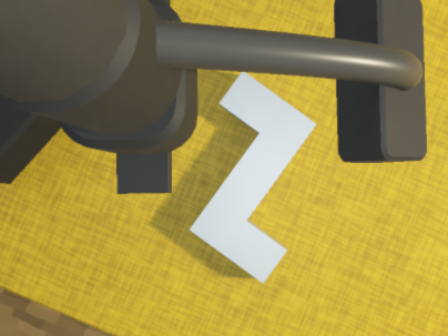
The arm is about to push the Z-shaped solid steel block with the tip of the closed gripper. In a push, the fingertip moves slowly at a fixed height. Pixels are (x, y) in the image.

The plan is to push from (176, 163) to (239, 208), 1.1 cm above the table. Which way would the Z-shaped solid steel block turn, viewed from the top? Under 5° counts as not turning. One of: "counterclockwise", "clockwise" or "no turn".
counterclockwise
